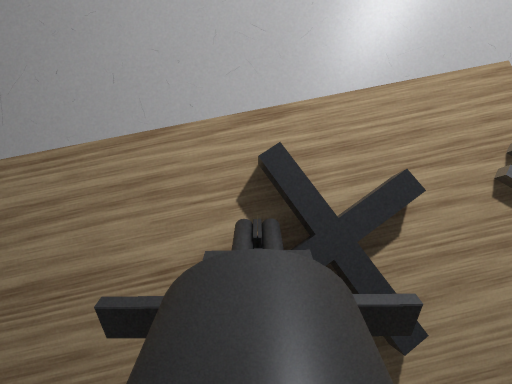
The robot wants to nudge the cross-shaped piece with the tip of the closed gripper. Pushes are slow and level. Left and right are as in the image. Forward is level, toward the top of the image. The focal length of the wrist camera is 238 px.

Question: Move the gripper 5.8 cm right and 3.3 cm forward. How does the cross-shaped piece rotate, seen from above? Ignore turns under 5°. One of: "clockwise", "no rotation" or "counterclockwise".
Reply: clockwise

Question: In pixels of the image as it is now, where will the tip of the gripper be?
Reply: (343, 183)

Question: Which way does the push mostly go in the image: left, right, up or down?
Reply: right

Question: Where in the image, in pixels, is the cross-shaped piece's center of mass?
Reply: (332, 238)

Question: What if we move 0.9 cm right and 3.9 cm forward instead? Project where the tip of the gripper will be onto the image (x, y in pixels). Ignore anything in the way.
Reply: (270, 174)
